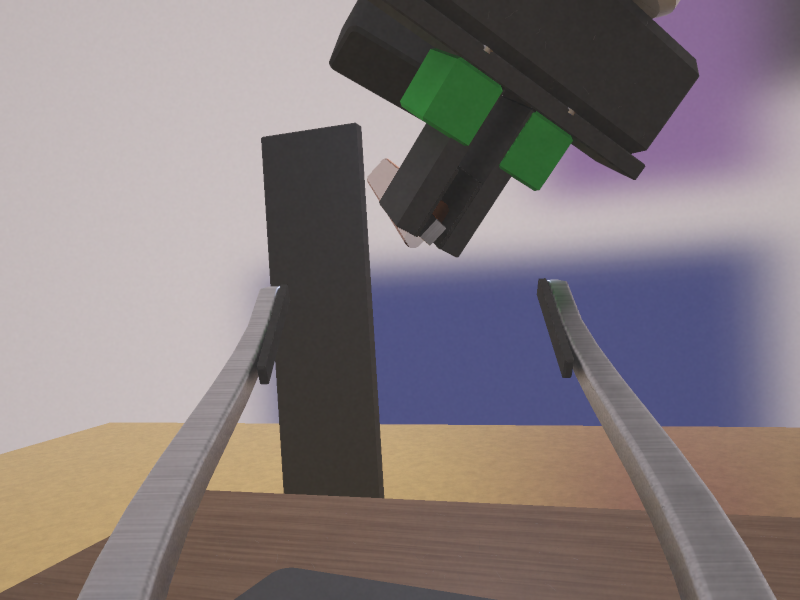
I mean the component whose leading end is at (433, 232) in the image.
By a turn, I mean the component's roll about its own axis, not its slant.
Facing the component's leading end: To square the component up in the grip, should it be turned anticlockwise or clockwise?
Anticlockwise

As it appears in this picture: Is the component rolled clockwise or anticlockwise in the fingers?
Clockwise

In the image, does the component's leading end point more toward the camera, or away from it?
Toward
